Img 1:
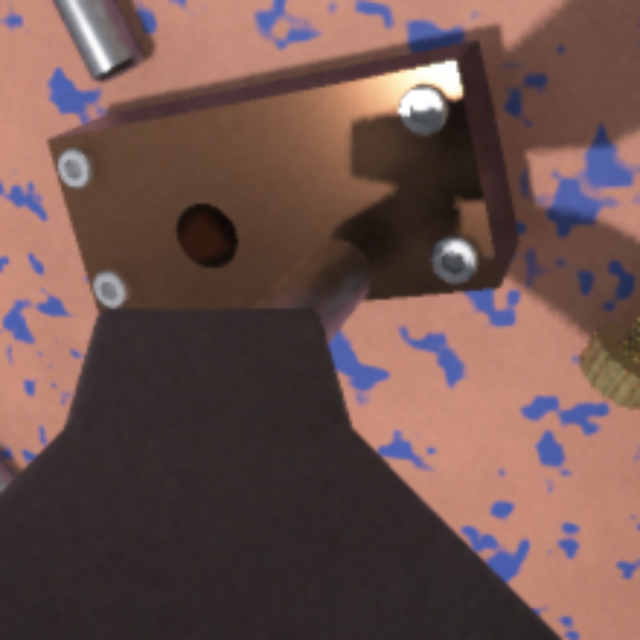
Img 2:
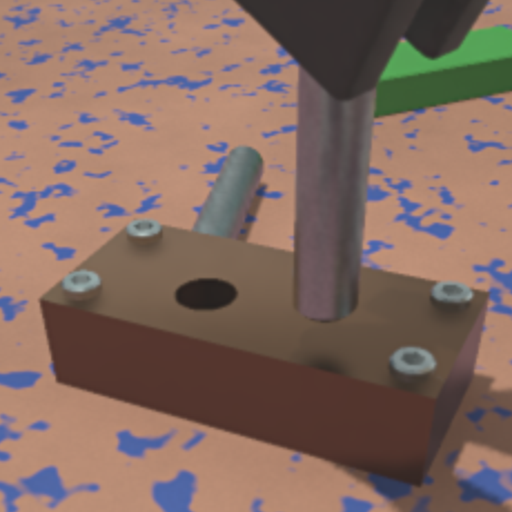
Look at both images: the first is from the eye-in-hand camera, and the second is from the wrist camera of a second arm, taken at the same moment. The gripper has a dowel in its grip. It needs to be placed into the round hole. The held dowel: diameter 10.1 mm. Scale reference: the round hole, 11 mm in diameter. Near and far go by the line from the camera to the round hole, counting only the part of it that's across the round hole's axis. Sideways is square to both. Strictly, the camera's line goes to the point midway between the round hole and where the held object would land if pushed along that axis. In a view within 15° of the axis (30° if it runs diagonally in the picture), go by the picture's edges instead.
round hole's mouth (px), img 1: (206, 236)
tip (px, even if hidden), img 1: (341, 269)
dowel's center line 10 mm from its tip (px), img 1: (315, 298)
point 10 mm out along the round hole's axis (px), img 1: (175, 259)
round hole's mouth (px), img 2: (206, 294)
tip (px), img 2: (324, 309)
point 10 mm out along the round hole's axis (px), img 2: (203, 240)
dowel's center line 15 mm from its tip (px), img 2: (329, 217)
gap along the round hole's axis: 5.8 mm
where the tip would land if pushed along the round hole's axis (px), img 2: (323, 340)
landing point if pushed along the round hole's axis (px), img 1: (354, 254)

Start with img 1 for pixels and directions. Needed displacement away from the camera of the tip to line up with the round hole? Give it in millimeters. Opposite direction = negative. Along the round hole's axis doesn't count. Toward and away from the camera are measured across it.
17.3

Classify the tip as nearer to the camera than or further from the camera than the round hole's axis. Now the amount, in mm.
nearer, 17.3 mm

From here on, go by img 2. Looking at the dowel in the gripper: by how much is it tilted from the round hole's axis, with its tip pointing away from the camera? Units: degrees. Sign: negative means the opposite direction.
0
